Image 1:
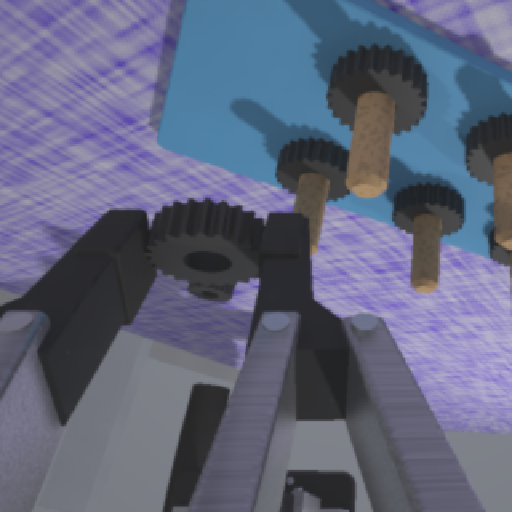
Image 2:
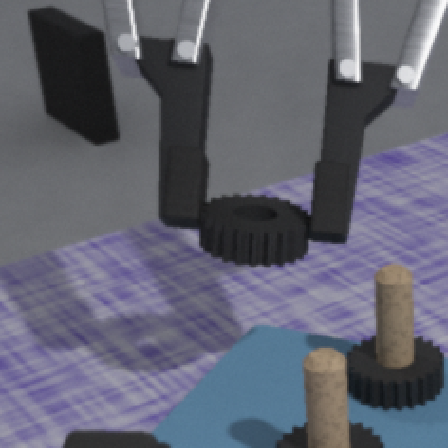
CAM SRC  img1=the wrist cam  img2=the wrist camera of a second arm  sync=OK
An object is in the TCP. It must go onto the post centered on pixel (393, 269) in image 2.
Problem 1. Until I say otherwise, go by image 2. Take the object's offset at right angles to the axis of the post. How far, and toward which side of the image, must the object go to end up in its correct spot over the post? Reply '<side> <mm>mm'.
right 37.7mm

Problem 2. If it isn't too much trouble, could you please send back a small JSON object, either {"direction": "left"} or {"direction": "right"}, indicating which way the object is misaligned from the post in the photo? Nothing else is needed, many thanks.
{"direction": "left"}

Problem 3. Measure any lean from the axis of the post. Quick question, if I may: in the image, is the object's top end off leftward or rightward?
It is off 7.6° rightward.

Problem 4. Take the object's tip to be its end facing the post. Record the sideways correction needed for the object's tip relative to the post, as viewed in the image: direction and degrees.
Right, 7.6°

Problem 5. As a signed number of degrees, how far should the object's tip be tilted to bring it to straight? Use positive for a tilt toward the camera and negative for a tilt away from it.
-3.5°

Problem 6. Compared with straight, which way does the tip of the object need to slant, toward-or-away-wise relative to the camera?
Away from the camera

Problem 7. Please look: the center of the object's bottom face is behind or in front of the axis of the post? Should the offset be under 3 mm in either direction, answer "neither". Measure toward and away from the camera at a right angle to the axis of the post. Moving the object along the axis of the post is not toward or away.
In front

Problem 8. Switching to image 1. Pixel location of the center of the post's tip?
[365, 191]

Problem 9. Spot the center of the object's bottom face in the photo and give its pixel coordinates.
[213, 229]

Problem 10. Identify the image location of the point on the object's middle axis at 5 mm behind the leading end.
[210, 246]

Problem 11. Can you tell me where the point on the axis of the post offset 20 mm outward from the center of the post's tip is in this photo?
[356, 262]

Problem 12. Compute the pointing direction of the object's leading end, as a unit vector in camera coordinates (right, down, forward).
[-0.04, -0.83, 0.55]

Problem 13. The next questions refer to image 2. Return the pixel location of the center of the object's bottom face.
[253, 245]

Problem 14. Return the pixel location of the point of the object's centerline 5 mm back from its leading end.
[254, 228]

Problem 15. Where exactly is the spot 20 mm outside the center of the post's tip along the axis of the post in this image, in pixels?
[392, 203]

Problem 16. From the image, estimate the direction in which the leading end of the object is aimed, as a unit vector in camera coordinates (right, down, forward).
[-0.12, 0.86, 0.49]

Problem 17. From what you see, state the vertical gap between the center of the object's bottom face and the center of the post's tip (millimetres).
12.3 mm

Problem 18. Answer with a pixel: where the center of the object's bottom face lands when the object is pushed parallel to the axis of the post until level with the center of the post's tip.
[257, 286]

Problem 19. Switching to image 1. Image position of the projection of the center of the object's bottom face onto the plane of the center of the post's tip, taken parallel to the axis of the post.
[225, 189]

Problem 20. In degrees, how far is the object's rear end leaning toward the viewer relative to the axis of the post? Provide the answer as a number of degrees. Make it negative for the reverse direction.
4.9

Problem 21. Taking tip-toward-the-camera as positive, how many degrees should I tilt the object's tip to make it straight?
4.9 degrees
